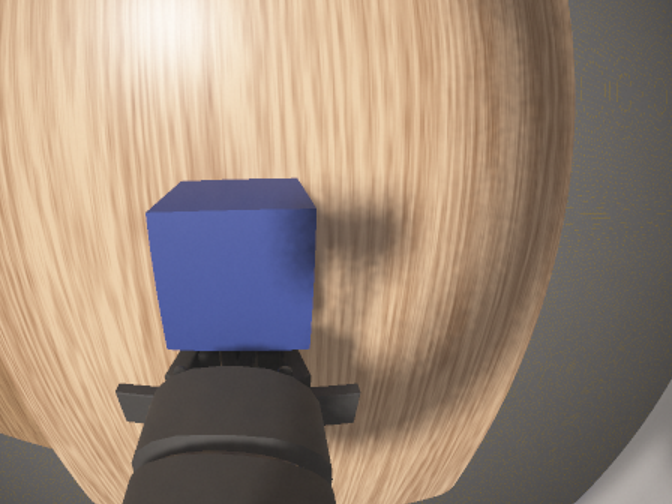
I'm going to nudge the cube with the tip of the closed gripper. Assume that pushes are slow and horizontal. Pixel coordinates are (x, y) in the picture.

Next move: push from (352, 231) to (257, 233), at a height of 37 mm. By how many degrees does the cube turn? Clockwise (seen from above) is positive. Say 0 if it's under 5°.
-20
